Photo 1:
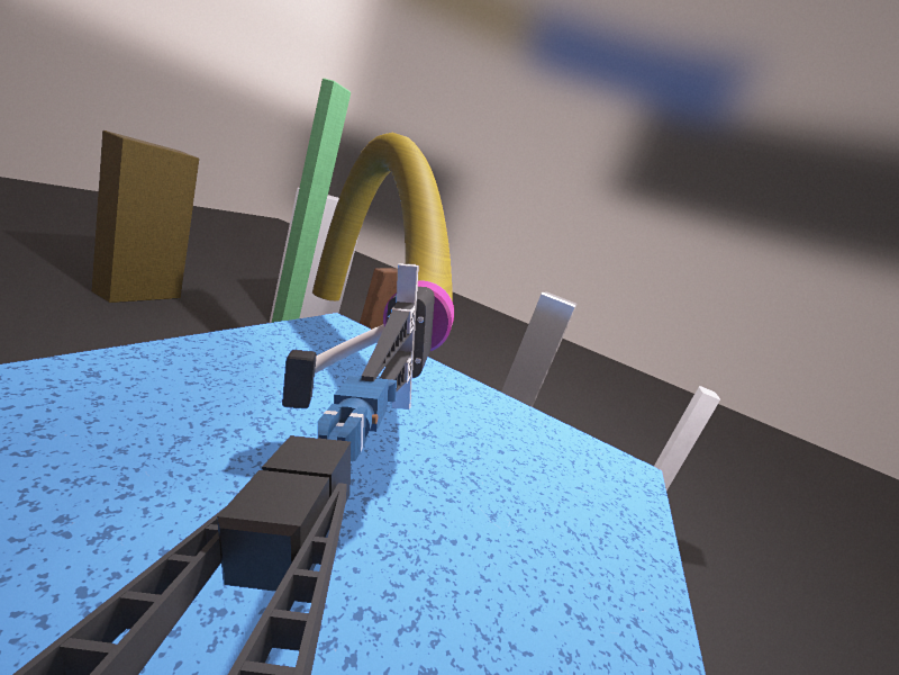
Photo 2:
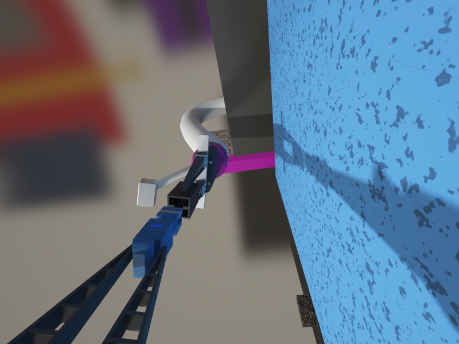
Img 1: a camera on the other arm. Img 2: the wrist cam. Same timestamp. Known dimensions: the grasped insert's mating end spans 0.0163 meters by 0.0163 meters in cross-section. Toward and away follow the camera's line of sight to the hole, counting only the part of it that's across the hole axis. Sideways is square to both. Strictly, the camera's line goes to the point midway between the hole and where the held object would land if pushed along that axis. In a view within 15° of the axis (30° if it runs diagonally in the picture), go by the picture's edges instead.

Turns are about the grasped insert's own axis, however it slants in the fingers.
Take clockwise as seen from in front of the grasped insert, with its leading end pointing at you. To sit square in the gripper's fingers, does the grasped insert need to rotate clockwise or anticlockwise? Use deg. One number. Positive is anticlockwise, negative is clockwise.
0
